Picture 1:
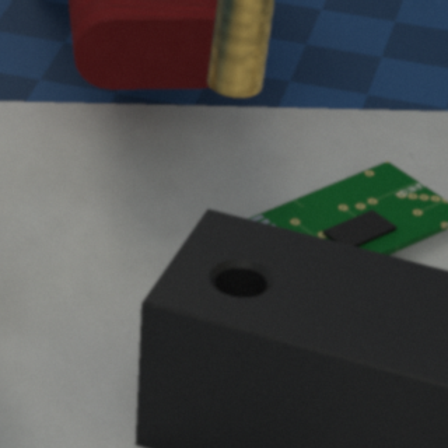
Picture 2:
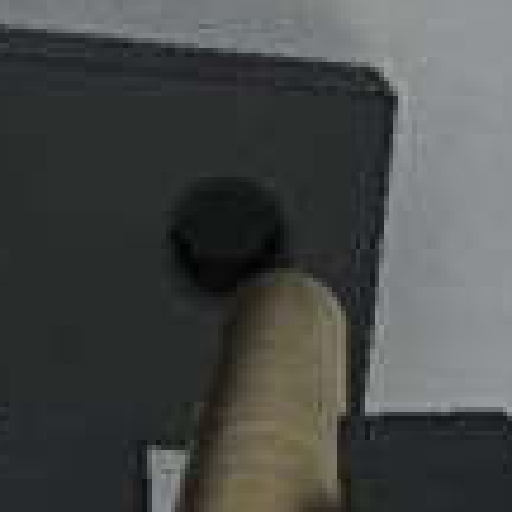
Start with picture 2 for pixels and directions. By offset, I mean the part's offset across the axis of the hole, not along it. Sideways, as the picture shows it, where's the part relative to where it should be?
Too far right
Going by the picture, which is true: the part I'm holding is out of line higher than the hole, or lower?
lower
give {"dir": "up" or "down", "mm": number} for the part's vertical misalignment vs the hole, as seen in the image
{"dir": "down", "mm": 0.9}
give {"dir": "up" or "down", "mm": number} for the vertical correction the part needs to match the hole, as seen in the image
{"dir": "up", "mm": 0.9}
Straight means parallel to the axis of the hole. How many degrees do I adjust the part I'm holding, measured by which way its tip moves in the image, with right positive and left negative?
-3°
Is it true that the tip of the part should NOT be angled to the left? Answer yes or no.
no
